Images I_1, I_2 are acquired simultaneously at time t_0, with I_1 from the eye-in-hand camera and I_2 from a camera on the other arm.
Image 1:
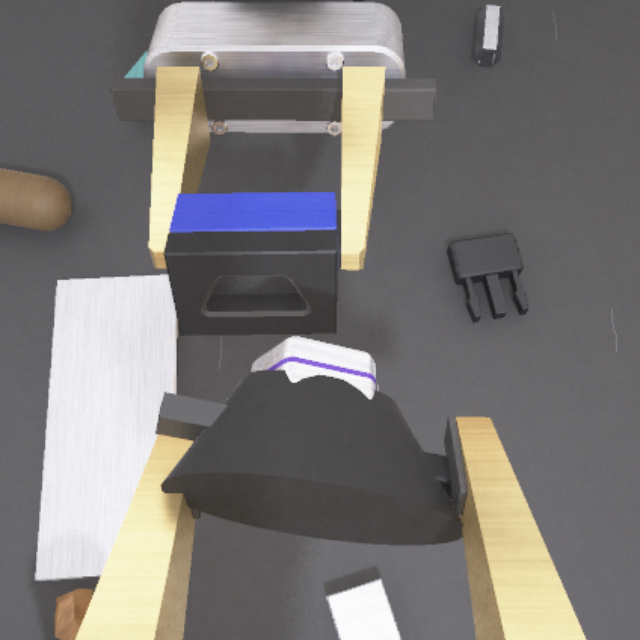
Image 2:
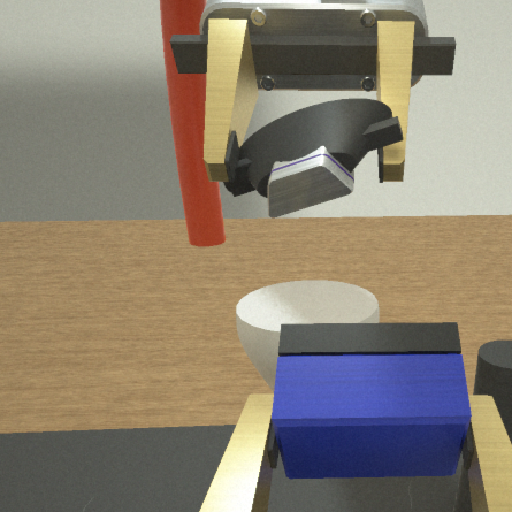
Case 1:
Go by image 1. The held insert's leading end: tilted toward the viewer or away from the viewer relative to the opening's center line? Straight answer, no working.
Toward

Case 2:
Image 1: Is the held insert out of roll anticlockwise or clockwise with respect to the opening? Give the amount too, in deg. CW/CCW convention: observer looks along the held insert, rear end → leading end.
Clockwise, 19 deg

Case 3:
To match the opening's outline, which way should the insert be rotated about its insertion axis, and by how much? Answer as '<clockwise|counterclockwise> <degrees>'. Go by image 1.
counterclockwise 19

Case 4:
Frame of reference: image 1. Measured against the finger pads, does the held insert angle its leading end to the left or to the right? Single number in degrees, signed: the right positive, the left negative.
1

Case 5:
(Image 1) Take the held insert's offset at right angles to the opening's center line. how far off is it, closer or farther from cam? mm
closer, 17.4 mm

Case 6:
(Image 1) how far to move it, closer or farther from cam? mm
farther, 17.4 mm

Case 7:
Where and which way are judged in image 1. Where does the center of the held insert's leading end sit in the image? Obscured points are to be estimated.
(323, 361)

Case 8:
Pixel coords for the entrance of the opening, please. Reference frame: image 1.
(254, 296)

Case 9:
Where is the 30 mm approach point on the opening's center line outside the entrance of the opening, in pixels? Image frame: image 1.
(245, 397)

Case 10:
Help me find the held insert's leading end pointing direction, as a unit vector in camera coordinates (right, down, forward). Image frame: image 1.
[0.01, -0.81, 0.59]

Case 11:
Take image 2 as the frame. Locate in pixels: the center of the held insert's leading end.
(303, 190)

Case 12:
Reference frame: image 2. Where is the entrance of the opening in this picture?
(369, 356)

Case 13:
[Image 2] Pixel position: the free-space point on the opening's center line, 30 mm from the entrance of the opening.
(367, 263)

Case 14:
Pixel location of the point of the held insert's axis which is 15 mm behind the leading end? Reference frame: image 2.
(308, 161)

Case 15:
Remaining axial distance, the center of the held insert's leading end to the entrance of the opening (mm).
37.4 mm

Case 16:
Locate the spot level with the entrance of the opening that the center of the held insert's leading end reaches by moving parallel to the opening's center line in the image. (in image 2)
(293, 305)

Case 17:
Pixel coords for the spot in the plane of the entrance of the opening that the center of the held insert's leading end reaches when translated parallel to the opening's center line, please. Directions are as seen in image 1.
(322, 231)

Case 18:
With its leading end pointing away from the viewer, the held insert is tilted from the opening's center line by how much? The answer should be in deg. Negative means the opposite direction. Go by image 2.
-7

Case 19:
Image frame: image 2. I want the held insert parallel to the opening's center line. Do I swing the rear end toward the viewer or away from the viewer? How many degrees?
Toward, 7 deg
